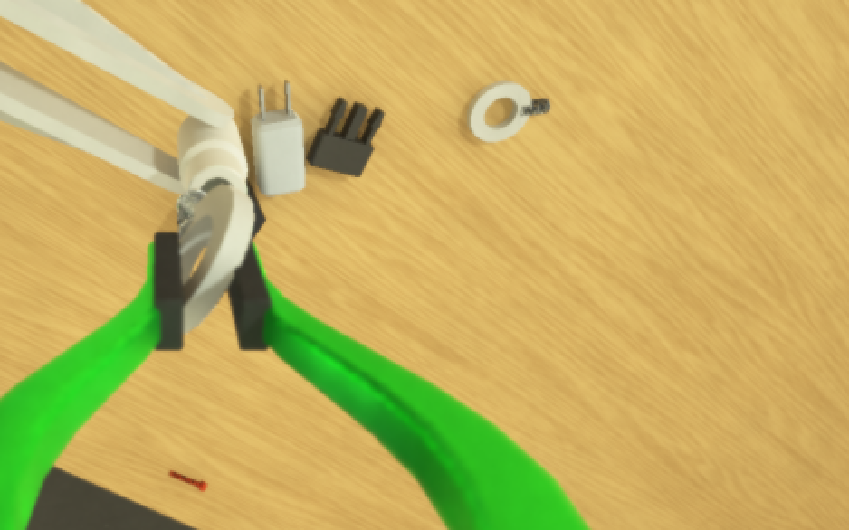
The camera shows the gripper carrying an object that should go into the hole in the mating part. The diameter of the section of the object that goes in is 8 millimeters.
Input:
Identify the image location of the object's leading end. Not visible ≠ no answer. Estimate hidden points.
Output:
(194, 204)
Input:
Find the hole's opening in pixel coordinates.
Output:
(217, 194)
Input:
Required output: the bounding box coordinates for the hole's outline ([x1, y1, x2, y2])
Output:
[199, 177, 234, 210]
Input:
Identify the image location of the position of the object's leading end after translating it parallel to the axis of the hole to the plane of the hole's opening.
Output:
(193, 196)
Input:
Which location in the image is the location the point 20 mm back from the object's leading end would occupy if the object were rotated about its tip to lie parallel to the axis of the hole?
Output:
(198, 247)
